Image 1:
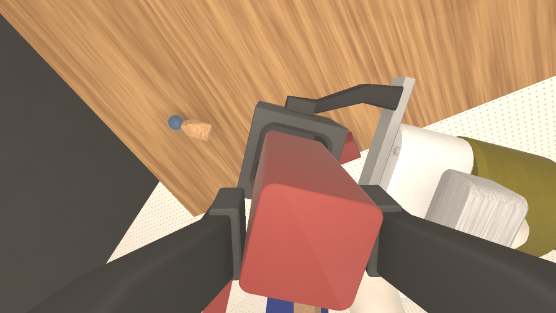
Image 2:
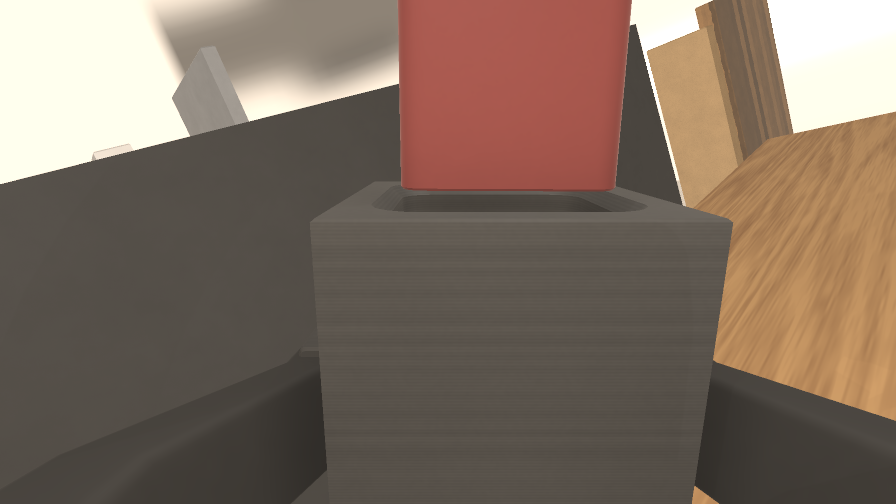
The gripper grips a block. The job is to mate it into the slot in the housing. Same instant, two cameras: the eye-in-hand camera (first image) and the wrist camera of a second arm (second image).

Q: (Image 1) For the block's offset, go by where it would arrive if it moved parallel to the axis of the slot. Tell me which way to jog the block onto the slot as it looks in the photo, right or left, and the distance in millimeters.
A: Right, 1 millimeter
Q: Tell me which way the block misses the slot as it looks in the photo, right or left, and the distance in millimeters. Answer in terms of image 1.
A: Left, 1 millimeter
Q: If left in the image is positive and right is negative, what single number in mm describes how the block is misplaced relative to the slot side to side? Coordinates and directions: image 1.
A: +1 mm
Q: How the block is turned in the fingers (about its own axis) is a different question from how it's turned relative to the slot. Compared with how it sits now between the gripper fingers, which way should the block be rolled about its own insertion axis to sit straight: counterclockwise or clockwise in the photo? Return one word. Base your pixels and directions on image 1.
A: counterclockwise
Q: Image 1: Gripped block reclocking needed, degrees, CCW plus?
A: +14.6°
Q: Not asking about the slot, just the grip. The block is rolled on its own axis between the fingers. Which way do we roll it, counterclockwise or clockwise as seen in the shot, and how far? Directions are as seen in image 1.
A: Counterclockwise, 14.6°
